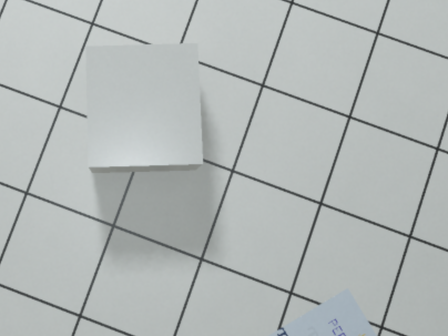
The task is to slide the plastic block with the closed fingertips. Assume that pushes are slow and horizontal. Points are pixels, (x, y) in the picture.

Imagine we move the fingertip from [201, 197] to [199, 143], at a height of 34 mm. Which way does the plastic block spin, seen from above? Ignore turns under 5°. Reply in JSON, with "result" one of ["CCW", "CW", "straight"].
{"result": "CCW"}
